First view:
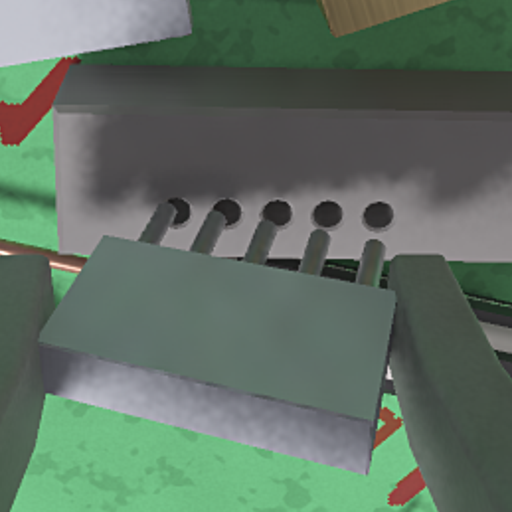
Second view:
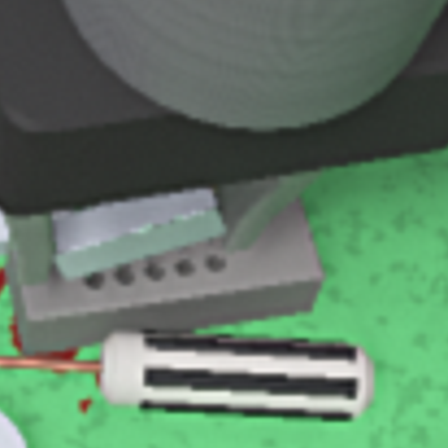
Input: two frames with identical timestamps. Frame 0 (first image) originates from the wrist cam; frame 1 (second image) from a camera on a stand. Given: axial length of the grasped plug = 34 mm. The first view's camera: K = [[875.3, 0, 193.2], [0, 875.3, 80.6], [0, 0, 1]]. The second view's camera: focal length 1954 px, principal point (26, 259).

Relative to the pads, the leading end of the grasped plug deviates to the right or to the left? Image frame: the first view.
right
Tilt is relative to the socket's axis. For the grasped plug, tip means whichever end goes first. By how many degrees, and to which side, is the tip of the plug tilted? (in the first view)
19° to the right
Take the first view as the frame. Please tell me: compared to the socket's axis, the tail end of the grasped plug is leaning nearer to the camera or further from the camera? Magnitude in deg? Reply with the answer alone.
7° further
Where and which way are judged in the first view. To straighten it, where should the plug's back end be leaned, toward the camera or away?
It should be leaned toward the camera.
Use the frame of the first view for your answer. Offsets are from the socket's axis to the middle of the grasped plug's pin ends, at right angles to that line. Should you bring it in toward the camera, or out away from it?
Out away from it
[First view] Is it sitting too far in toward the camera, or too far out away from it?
Too far in toward the camera
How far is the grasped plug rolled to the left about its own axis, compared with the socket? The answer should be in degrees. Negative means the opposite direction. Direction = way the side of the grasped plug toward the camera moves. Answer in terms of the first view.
1
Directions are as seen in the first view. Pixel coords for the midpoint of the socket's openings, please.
(277, 214)
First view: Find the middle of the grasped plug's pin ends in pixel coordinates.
(267, 228)
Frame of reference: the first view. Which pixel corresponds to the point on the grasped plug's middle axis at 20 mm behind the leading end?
(229, 321)
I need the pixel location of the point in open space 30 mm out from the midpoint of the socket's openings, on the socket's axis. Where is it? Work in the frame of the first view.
(296, 329)
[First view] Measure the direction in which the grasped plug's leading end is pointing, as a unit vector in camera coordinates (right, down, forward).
[0.32, -0.47, 0.82]
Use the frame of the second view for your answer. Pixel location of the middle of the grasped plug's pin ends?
(149, 254)
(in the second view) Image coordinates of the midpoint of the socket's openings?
(155, 271)
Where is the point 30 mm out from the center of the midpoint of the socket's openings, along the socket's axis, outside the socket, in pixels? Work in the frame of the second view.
(170, 210)
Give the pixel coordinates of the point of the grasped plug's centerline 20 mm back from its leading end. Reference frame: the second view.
(137, 232)
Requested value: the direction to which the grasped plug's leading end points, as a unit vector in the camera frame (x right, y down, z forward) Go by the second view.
[0.20, 0.27, 0.94]
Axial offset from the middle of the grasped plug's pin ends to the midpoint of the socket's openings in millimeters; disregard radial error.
7 mm
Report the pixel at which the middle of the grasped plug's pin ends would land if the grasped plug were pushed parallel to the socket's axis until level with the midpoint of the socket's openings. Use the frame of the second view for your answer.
(146, 267)
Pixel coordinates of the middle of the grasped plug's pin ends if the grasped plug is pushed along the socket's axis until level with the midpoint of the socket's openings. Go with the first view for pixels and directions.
(264, 207)
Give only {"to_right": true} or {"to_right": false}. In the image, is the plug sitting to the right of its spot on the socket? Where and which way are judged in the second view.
{"to_right": false}
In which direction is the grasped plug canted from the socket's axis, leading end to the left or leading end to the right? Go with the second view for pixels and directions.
right
